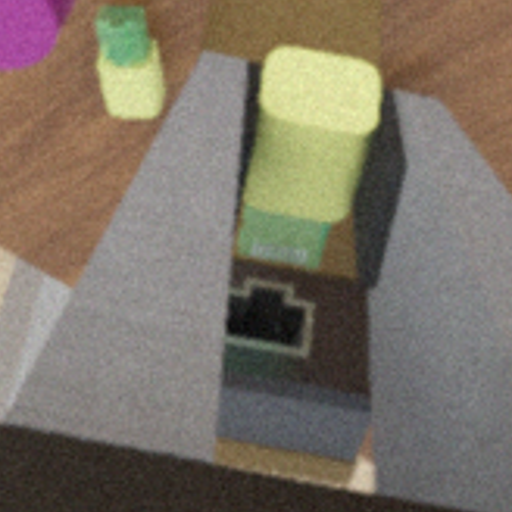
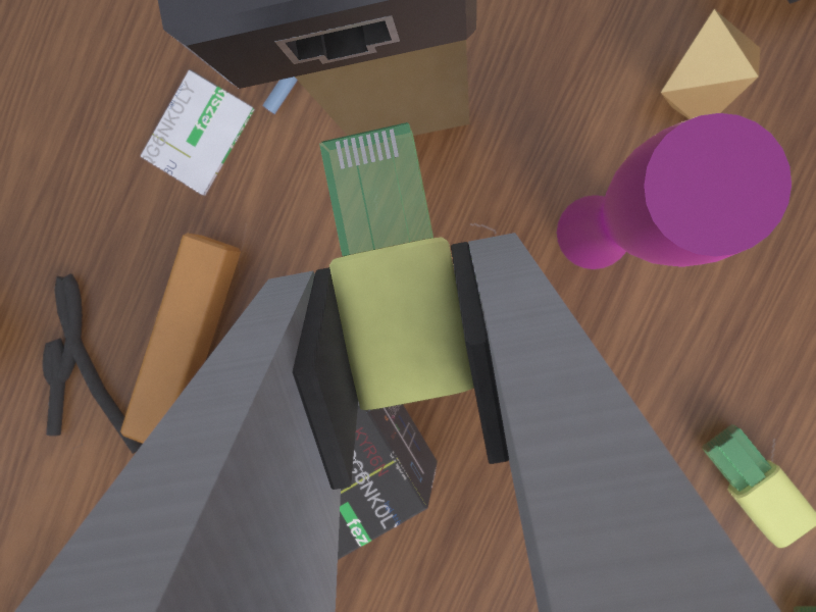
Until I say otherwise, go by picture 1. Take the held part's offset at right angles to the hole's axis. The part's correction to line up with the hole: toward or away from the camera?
Toward

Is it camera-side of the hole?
No.
